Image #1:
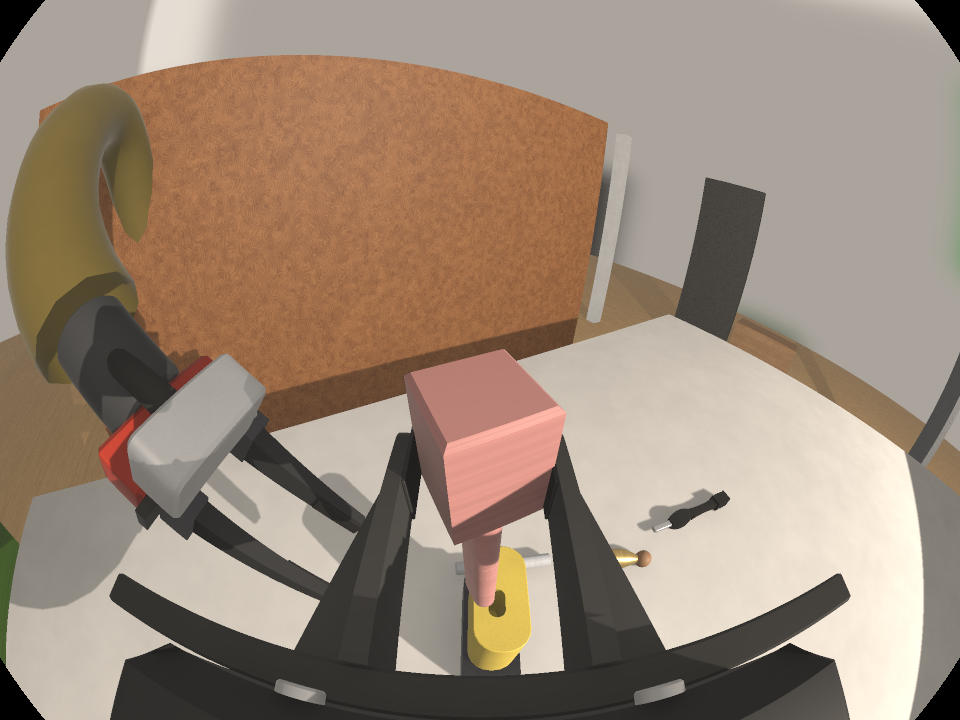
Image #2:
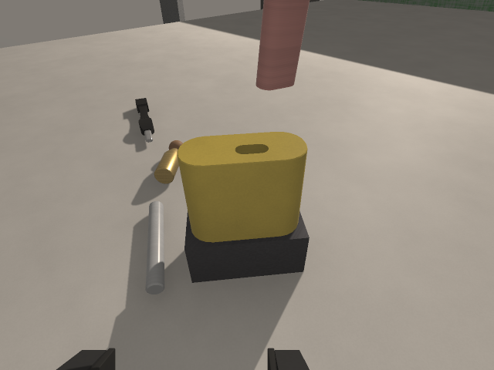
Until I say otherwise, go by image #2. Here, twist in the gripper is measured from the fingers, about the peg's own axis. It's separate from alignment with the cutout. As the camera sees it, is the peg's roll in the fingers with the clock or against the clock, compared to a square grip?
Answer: against the clock

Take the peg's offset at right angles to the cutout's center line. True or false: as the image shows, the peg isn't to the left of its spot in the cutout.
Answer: True

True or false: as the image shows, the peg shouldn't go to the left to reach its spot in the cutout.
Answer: False

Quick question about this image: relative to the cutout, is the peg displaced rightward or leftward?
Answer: It's displaced rightward.

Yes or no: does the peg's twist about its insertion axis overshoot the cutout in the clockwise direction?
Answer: No

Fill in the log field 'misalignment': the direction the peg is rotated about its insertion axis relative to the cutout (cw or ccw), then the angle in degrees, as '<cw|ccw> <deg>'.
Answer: ccw 25

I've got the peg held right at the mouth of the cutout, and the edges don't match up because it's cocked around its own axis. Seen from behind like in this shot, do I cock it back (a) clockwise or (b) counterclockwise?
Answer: a

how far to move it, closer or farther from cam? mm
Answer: farther, 8.5 mm

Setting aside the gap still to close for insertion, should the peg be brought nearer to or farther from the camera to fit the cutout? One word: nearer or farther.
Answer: farther

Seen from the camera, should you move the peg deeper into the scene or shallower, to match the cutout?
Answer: Deeper

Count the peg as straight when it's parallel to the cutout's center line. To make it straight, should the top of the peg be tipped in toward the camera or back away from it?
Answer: It should be tipped 4 degrees back away from the camera.

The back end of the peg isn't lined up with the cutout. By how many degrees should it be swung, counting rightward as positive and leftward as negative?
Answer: -5°

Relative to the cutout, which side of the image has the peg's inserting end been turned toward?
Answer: Left
